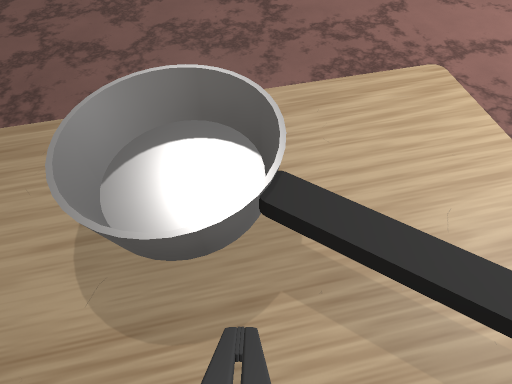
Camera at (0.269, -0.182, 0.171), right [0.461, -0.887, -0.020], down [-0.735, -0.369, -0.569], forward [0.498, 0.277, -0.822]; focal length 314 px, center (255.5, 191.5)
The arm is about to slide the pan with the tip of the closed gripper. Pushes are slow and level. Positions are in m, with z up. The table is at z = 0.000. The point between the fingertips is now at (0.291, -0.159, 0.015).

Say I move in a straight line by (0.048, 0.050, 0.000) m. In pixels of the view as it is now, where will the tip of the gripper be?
(205, 210)

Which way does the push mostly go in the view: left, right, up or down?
up

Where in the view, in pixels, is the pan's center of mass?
(193, 171)

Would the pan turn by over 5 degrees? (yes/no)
no

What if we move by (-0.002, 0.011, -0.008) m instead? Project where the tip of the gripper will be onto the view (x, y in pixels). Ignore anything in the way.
(221, 327)
